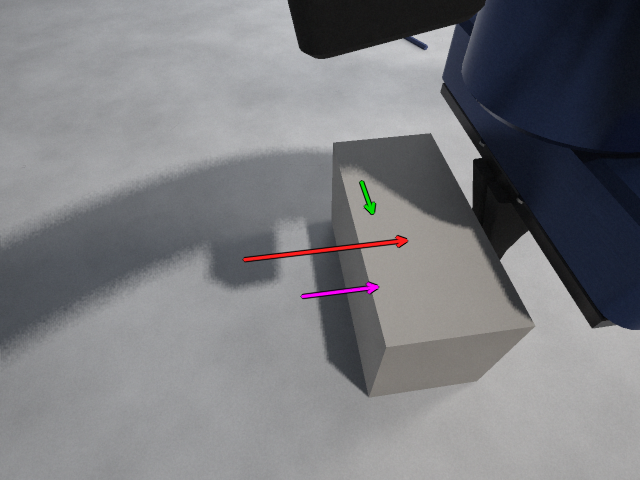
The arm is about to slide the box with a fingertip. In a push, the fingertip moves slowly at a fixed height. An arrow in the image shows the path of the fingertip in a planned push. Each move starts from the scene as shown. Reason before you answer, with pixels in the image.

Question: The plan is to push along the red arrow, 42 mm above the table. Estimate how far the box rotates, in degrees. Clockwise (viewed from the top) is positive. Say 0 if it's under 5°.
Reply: Center of mass: [401, 256]
Path: [244, 259] to [405, 240]
The line of the push goes through the center of mass.
That leaves almost no lever to turn it.
Answer: 0

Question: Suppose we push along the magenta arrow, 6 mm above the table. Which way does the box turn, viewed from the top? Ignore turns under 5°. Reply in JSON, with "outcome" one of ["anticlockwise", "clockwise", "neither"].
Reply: Center of mass: [401, 256]
Path: [302, 296] to [376, 287]
Looking along the push, its line passes 1 mm right of the center of mass.
That leaves almost no lever to turn it.
Answer: {"outcome": "neither"}
